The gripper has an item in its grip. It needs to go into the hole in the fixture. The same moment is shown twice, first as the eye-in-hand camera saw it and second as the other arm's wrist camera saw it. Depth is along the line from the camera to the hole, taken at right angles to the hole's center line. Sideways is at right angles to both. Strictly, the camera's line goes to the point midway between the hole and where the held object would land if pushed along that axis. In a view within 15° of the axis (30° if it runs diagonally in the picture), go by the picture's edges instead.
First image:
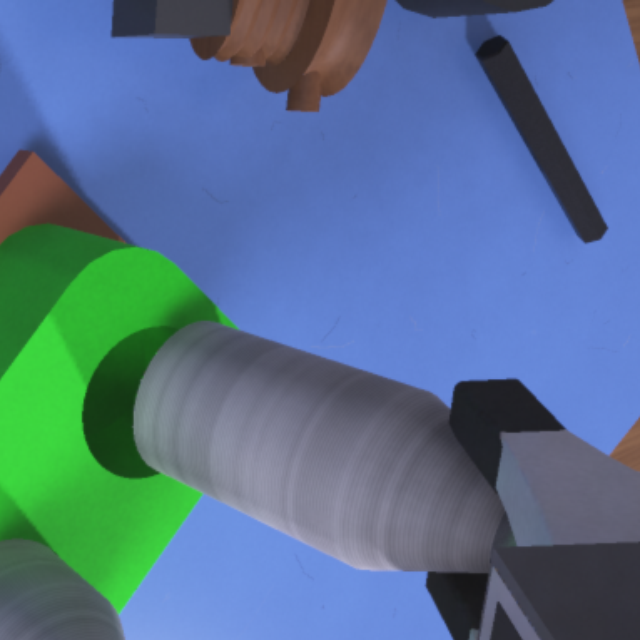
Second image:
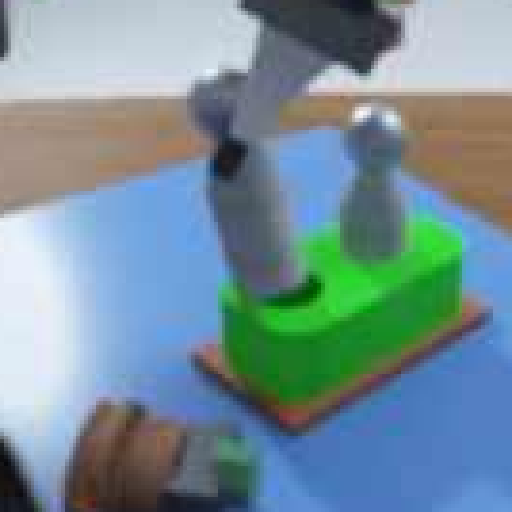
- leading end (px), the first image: [186, 396]
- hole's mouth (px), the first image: [151, 404]
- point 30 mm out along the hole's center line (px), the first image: [294, 477]
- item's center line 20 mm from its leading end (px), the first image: [303, 444]
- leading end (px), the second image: [271, 281]
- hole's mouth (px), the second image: [286, 287]
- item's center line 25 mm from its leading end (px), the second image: [250, 204]
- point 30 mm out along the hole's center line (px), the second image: [283, 198]
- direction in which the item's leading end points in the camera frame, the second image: [0.18, 0.88, 0.43]
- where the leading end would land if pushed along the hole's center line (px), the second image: [271, 289]
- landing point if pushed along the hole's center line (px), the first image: [175, 391]
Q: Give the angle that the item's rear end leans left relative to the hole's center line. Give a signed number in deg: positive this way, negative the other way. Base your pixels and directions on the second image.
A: 12
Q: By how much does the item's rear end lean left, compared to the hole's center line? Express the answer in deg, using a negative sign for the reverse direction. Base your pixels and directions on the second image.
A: 12
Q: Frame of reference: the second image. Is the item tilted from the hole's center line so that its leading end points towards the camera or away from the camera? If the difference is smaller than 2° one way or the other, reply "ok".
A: towards
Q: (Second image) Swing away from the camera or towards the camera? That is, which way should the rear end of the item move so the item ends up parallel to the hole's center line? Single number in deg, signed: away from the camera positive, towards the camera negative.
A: -6
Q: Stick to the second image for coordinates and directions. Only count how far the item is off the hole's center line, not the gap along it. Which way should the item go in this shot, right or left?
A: It should go right.
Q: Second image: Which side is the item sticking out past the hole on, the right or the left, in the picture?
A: left
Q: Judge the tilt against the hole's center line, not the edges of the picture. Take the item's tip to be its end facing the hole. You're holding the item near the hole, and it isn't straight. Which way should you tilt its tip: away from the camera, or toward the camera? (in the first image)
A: away
